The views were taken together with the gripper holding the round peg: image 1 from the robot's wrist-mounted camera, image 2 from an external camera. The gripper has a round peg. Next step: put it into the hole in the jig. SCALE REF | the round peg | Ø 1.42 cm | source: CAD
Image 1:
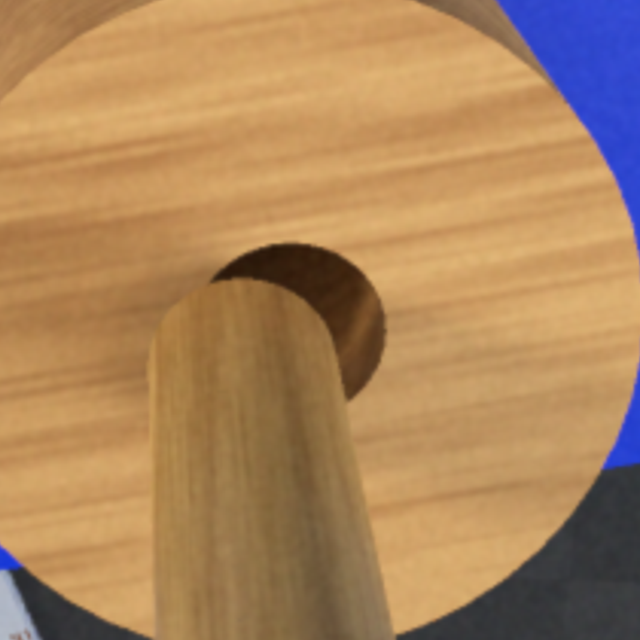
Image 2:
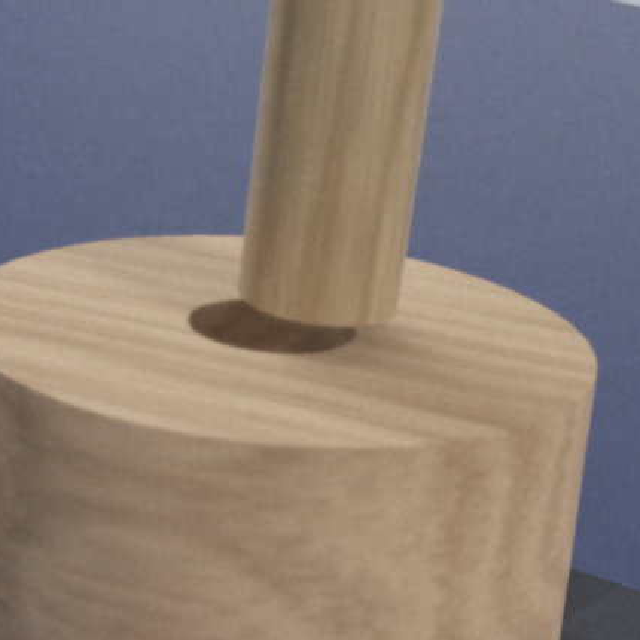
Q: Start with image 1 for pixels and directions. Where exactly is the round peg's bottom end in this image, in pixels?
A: (242, 366)
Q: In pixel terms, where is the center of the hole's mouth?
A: (288, 333)
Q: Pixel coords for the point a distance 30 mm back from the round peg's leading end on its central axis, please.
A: (269, 607)
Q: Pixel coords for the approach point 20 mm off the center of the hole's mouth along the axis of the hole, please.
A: (324, 475)
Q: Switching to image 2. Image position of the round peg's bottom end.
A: (318, 297)
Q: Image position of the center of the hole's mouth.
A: (271, 325)
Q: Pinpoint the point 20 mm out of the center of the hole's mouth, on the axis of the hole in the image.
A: (290, 104)
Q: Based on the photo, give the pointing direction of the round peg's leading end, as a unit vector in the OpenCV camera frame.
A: [-0.13, 0.92, 0.38]
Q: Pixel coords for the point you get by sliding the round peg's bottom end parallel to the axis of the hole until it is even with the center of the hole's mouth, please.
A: (314, 333)
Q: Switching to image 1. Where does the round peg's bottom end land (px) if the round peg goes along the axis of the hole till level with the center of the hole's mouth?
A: (237, 344)
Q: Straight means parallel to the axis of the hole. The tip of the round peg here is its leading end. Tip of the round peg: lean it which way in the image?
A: Left
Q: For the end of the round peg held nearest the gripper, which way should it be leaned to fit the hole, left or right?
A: right
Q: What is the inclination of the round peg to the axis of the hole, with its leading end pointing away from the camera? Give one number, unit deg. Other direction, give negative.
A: 1
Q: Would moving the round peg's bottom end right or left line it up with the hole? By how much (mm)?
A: right, 4 mm
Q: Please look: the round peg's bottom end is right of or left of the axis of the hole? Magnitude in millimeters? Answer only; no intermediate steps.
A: left, 4 mm
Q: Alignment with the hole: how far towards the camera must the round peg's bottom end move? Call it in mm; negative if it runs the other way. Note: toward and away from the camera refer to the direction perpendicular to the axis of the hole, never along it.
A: 0
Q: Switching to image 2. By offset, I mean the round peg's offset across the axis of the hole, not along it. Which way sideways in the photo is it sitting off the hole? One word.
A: right
